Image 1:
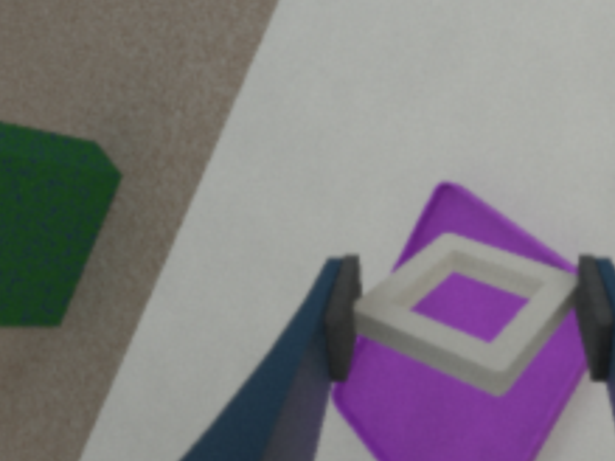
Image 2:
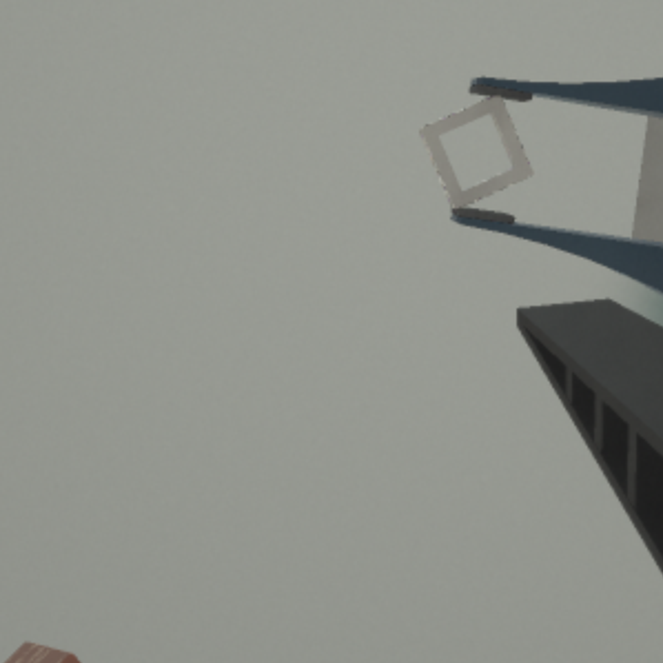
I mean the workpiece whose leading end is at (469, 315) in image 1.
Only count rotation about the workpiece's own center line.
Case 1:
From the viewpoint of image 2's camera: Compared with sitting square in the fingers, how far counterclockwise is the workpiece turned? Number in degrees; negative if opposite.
32

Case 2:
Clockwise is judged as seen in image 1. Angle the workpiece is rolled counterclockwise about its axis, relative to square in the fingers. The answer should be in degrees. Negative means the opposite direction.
-32

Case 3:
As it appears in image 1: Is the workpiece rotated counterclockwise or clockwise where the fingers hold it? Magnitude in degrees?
clockwise, 32°

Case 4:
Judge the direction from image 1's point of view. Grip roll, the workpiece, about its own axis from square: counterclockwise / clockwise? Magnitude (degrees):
clockwise, 32°
